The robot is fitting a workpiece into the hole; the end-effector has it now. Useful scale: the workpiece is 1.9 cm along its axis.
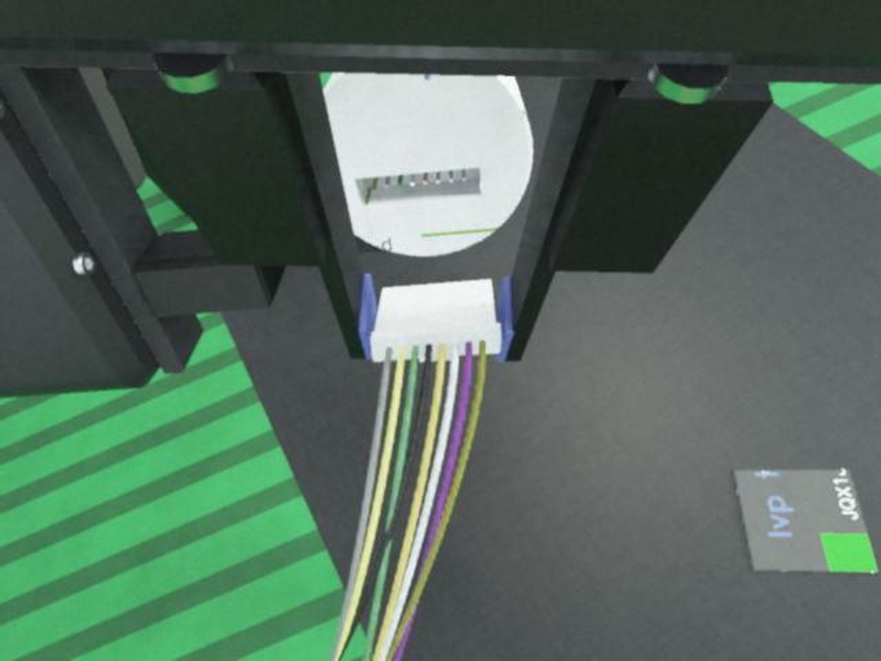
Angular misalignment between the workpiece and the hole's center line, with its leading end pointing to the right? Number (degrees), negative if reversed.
+1
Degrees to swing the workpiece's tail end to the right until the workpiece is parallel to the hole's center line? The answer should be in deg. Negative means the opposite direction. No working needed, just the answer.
+1
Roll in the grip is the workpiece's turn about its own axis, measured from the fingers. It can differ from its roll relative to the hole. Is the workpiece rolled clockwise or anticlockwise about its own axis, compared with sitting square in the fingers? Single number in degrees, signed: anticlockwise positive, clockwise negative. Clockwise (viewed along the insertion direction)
+7
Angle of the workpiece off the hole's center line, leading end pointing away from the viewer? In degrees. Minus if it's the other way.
+5
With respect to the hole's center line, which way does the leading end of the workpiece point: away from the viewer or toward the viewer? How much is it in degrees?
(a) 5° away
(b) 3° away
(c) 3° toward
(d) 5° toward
a
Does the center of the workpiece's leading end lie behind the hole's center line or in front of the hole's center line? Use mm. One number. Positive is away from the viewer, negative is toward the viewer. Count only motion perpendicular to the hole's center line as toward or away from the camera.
+23.5
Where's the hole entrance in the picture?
(418, 187)
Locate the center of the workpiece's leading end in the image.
(437, 293)
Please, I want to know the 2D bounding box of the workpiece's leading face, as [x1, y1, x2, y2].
[383, 278, 492, 307]
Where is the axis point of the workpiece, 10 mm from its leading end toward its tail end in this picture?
(436, 319)
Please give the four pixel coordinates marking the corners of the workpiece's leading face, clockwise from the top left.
(383, 287), (490, 278), (492, 298), (386, 307)
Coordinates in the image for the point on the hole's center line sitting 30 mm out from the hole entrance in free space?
(411, 278)
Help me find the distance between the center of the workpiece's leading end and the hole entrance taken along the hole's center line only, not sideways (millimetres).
2.0 mm
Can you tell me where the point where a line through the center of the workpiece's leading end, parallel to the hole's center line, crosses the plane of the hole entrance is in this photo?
(437, 287)
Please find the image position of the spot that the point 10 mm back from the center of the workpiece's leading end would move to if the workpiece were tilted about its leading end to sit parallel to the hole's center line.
(437, 323)
